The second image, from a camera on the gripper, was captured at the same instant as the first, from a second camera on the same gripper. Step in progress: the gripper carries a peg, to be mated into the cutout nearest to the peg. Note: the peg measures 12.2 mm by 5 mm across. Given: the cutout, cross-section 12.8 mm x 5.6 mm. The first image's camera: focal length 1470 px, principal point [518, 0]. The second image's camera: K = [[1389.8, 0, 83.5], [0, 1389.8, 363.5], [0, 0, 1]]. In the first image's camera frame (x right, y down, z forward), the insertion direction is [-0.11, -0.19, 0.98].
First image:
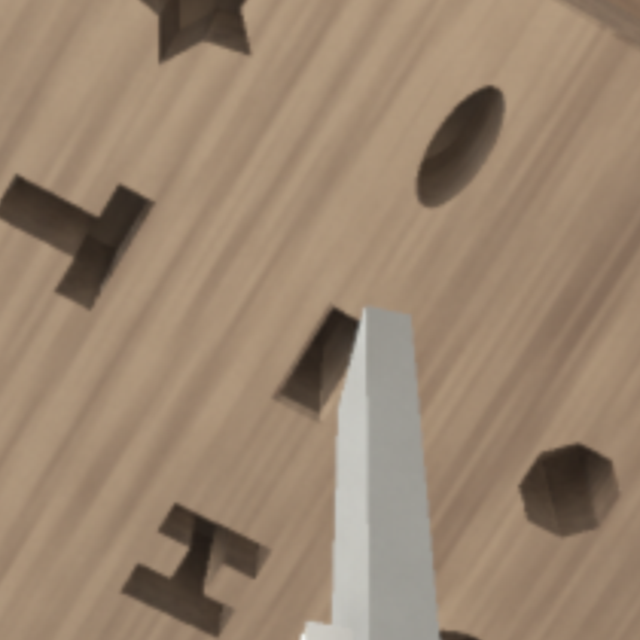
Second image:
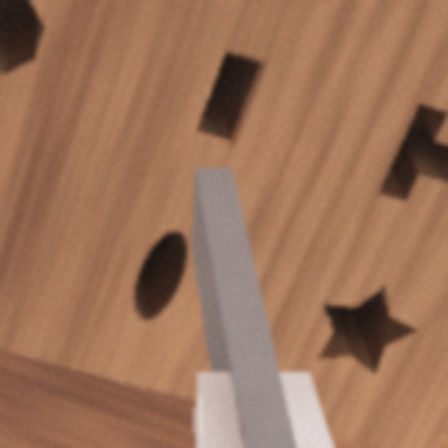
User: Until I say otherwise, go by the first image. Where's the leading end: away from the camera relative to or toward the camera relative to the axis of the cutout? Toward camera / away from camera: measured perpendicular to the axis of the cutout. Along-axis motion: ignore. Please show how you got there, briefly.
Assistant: The first image: leading end at [374, 361], cutout at [326, 363]
The second image: leading end at [211, 207], cutout at [228, 98]
Let g be the gap along the axis, d the offset away from the first image's camera, and s the offset to the right in the first image
s ≈ 5.5 mm
In the first image it looks -0.3 mm out along the axis: 0.41 g + 0.91 d - 0.03 s = -0.3
In the second image it looks 13.8 mm out along the axis: 0.38 g - 0.92 d - 0.06 s = 13.8
Solving: g = 17.6 mm, d = -8.1 mm
Answer: toward
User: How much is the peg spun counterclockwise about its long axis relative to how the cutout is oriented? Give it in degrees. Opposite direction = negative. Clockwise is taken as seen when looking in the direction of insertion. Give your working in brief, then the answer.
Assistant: Across its leading end, its midline runs from [351, 356] to [397, 365]
Matched to the cutout, that would run from [354, 350] to [394, 371]
So it's rolled about 17° counterclockwise
Answer: 17
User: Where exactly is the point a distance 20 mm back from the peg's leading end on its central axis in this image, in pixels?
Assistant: [376, 451]
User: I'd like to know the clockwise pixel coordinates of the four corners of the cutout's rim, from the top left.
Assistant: [333, 308], [373, 329], [319, 417], [278, 396]
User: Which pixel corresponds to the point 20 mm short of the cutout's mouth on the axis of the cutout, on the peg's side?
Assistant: [322, 442]
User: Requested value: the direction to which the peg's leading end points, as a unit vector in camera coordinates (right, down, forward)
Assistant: [-0.11, -0.19, 0.98]
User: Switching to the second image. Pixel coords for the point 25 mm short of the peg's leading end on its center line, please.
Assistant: [227, 293]
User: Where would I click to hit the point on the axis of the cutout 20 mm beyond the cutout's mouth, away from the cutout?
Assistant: [242, 153]
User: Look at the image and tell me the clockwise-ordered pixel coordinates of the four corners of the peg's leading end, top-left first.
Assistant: [195, 166], [231, 166], [226, 245], [191, 245]
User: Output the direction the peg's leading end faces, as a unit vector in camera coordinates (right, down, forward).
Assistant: [-0.01, -0.53, 0.85]
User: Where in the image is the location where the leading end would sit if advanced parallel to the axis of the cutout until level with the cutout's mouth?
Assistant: [201, 156]
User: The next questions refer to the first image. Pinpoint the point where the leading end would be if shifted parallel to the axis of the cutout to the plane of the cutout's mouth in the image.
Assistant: [372, 298]
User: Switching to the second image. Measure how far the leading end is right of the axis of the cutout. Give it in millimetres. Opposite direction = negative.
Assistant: -5.7
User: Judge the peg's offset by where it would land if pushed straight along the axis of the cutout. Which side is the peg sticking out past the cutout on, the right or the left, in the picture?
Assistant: left
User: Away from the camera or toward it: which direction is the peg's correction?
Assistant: Toward the camera.
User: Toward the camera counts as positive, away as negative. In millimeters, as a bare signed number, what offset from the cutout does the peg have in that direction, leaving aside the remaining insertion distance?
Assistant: -8.0
